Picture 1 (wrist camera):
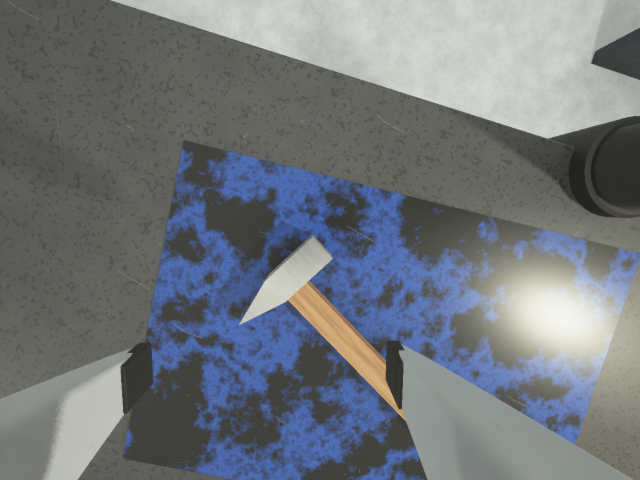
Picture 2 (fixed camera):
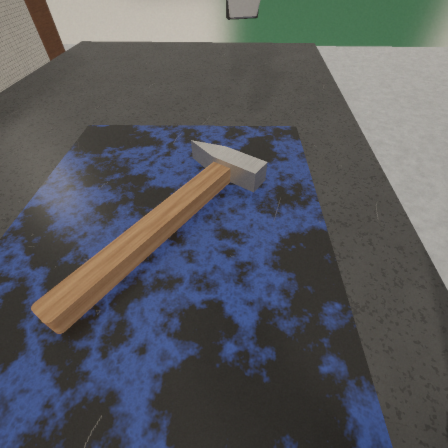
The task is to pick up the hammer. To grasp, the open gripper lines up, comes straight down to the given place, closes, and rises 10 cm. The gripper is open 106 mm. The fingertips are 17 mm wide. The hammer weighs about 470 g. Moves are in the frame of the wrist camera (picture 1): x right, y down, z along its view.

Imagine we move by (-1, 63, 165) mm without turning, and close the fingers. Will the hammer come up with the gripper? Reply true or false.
false

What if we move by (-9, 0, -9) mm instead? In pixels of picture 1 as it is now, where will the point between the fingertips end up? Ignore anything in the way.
(247, 369)

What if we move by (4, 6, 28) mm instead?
(286, 353)

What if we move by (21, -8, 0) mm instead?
(317, 345)

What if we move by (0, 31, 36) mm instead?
(280, 392)

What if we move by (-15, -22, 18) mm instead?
(247, 305)

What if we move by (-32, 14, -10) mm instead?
(191, 402)

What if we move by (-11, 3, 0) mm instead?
(247, 368)

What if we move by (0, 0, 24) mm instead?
(277, 345)
